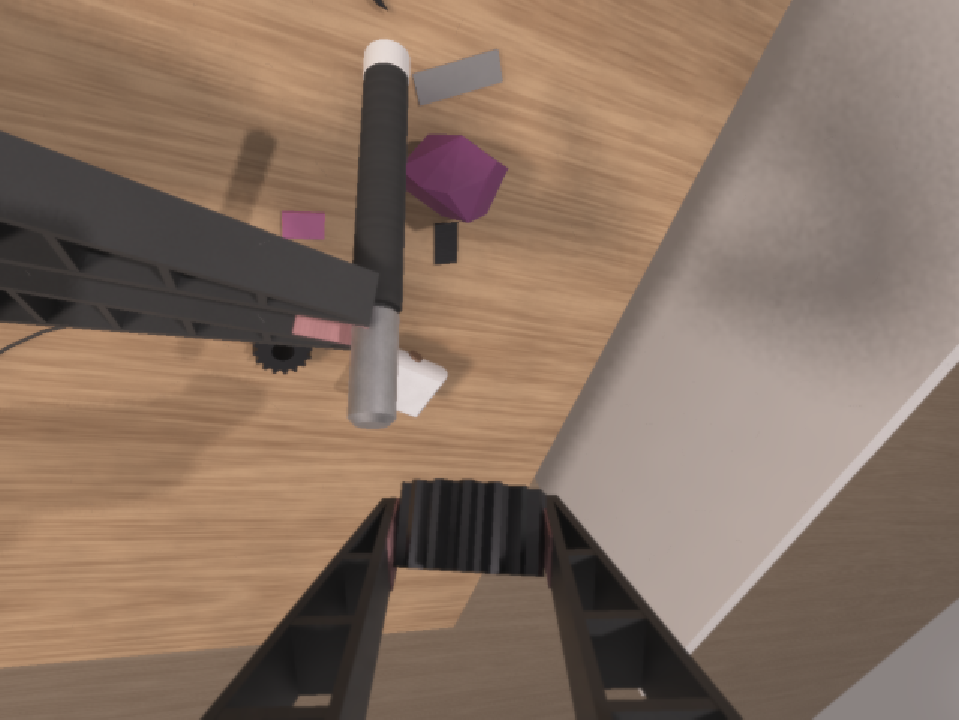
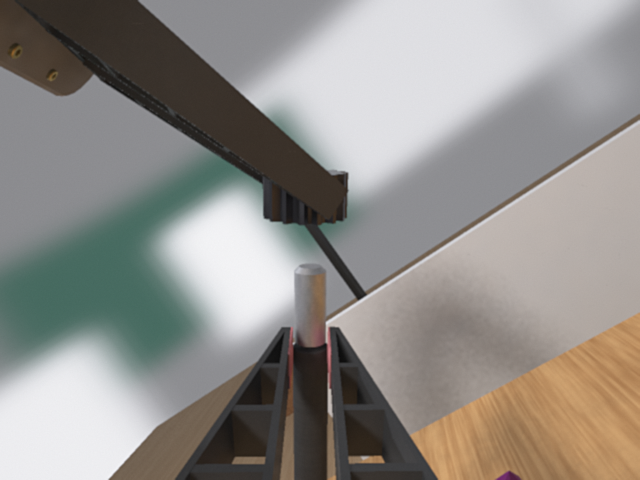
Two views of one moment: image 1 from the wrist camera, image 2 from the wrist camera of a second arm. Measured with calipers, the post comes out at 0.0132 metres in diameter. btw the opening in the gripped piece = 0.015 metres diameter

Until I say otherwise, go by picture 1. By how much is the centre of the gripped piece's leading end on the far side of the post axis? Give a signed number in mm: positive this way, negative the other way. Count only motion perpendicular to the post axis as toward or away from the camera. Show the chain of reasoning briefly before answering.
Picture 1: leading end at [473, 489], post at [371, 425]
Picture 2: leading end at [305, 216], post at [310, 266]
Let g be the gap along the axis, d the offset away from picture 1's camera, and s the offset to the right in picture 1
s ≈ 27.5 mm
In picture 1 it looks 16.5 mm out along the axis: 0.98 g + 0.22 d - 0.02 s = 16.5
In picture 2 it looks -2.4 mm across the axis (right is positive): 0.98 d - 0.18 s = -2.4
Solving: g = 16.8 mm, d = 2.6 mm
Answer: 2.6

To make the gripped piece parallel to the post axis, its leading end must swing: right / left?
Left

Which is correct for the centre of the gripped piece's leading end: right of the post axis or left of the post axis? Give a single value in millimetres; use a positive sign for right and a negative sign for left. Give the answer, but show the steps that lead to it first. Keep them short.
Leading end at [473, 489], post at [371, 425]
Gap along the axis ≈ 16.9 mm
Pushed straight on, it lands at [472, 427]
Its miss has a component of 101.1 px right
Scale that way ≈ 3.68 px/mm
Offset = 101.1 / 3.68 = 27.5 mm
Answer: 27.5
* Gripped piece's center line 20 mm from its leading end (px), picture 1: [468, 568]
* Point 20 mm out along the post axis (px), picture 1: [368, 501]
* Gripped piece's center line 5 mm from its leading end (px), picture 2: [305, 206]
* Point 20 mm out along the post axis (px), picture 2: [310, 216]
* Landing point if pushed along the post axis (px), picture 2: [305, 252]
